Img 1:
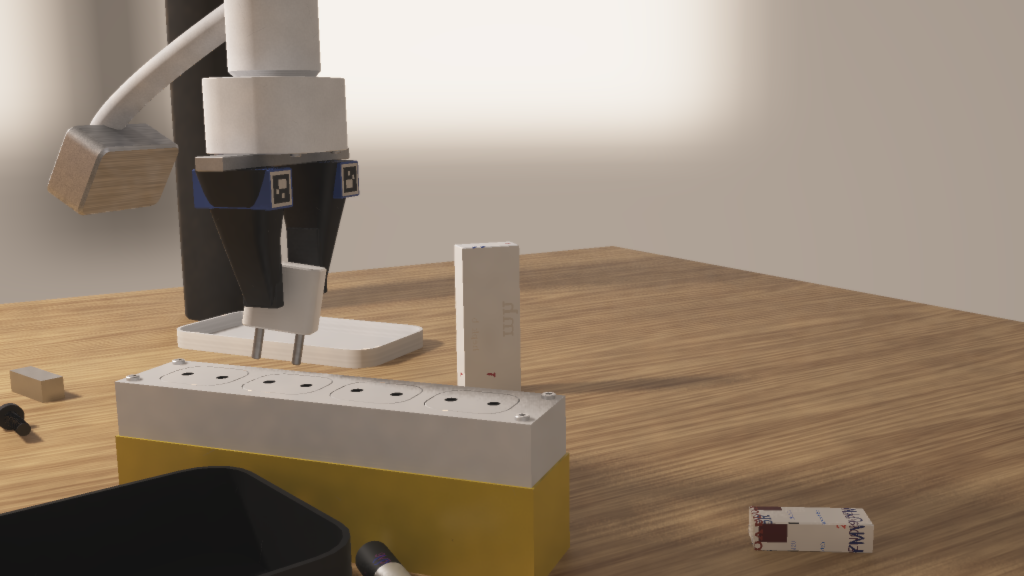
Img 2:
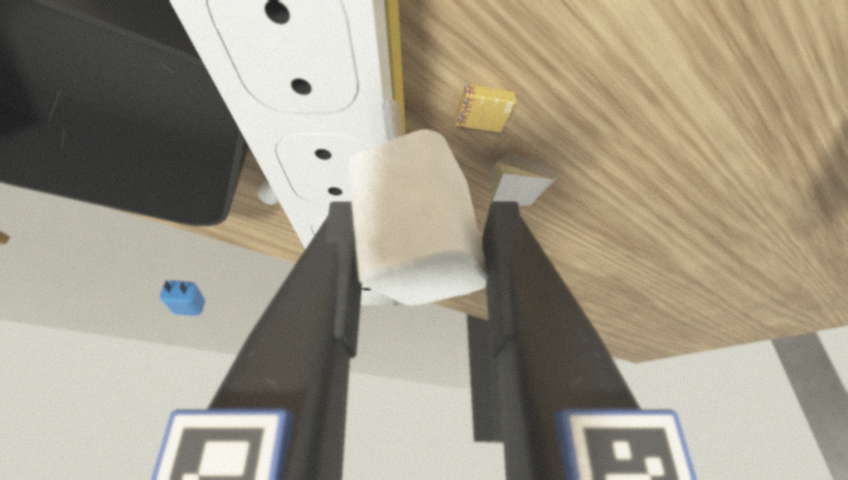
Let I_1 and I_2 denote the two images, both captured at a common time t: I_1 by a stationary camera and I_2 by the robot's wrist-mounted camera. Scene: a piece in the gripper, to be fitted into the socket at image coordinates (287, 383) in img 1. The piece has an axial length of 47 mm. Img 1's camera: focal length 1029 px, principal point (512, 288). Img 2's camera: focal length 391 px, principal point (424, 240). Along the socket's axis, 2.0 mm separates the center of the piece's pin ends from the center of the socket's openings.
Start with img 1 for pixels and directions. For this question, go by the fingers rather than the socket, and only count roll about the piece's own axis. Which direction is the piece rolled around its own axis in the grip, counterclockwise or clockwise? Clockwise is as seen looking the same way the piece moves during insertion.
Counterclockwise
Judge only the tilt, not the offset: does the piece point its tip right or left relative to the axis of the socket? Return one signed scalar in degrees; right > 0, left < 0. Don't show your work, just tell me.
-11
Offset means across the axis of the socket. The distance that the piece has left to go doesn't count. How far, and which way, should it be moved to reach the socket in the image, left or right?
5 mm right
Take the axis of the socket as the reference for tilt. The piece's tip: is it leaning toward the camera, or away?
toward
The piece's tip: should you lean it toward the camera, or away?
away
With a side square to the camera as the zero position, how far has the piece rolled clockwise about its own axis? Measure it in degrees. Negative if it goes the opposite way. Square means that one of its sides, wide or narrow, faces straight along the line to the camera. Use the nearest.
12
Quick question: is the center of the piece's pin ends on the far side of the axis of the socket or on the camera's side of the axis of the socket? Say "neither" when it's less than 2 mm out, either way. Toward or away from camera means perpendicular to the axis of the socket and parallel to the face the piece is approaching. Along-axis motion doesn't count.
Far side
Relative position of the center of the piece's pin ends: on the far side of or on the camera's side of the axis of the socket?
Far side
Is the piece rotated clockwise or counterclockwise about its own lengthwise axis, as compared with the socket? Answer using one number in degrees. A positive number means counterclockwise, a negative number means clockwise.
20
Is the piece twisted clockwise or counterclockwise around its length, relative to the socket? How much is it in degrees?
20° counterclockwise
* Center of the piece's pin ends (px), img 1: (275, 361)
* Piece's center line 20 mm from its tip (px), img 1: (281, 319)
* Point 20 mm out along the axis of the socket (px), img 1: (285, 339)
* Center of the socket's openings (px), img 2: (329, 174)
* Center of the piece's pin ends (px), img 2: (403, 125)
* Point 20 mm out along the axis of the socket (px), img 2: (321, 224)
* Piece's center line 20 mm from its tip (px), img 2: (414, 186)
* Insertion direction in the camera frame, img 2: [0.00, -0.87, 0.50]
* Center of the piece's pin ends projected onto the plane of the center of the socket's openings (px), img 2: (403, 120)
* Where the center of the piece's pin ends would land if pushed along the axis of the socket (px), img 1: (276, 365)
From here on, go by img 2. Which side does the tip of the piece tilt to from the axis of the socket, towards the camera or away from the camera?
Towards
